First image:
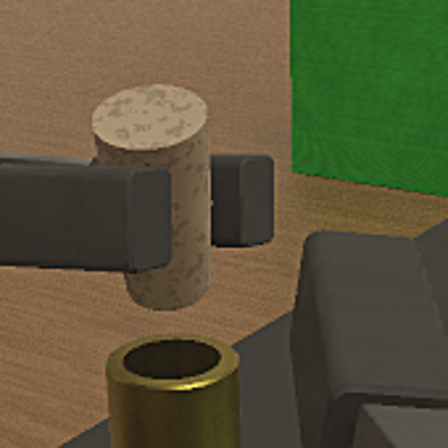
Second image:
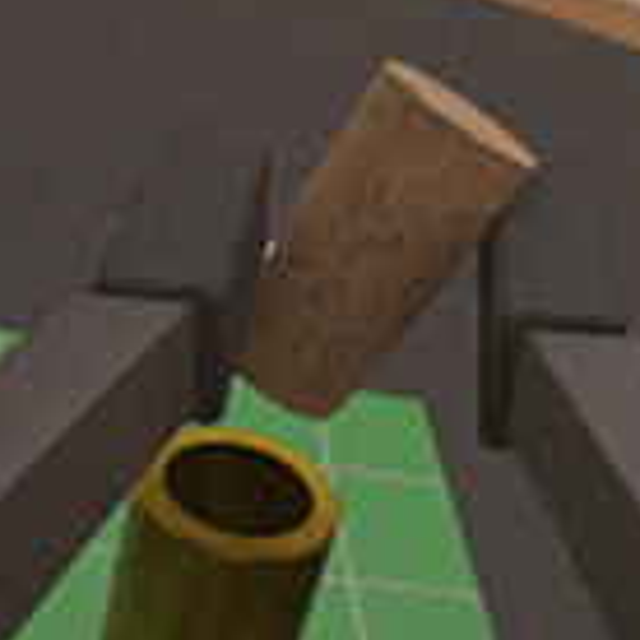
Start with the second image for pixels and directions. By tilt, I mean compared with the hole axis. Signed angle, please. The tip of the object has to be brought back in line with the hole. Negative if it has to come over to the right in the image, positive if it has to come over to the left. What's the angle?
-17°

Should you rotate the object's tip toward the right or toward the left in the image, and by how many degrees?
Toward the right, 17°

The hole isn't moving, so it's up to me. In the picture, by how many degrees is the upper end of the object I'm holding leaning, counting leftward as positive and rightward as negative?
-17°

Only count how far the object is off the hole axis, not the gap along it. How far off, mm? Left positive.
-0.9 mm

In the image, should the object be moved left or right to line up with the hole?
Left

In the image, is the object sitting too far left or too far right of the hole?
Right

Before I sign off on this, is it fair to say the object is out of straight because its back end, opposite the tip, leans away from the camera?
Yes
